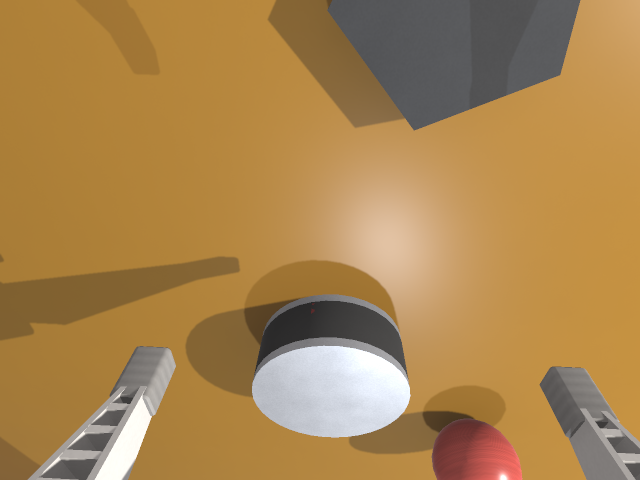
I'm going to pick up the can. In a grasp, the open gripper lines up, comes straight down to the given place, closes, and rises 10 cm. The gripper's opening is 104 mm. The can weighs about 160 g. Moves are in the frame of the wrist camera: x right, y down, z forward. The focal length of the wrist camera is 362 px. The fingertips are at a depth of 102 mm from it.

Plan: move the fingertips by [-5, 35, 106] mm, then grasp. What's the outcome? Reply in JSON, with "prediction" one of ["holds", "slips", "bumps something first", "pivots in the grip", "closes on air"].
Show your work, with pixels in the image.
Open fingertips: [238, 359] and [419, 368]
Their height above the table: 17 mm
Way in: clear.
The fingers overlap it by 18 mm from their tips.
Width at the pads: 84 mm
Once gripped, the pads press on it head-on.
Weight: about 160 g
Center of mass: [330, 369], 5 mm horizontally from the middle of where it's gripped
The pads can hold that.
Answer: {"prediction": "holds"}

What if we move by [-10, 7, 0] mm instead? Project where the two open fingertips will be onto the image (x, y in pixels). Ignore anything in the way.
[138, 382] and [507, 401]

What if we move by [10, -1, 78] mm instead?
[256, 305] and [465, 315]

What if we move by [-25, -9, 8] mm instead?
[102, 318] and [442, 334]
